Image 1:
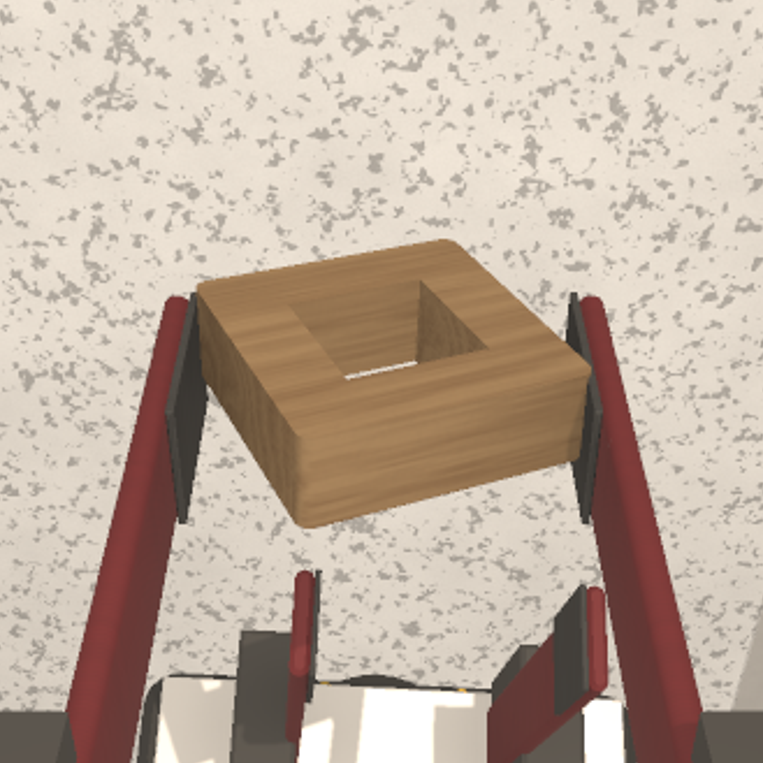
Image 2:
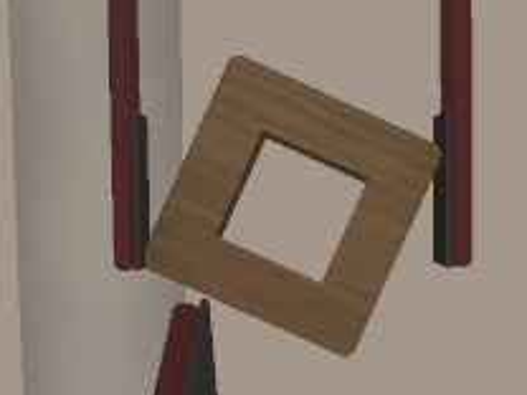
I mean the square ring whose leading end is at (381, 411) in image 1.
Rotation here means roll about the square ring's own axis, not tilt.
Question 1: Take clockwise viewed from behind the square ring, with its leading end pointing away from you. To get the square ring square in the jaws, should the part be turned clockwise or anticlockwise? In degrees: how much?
Clockwise, 25°

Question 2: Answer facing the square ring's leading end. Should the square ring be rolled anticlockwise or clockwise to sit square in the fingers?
Anticlockwise

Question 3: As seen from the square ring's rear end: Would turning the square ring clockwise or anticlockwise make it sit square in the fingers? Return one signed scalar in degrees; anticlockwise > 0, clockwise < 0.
-25
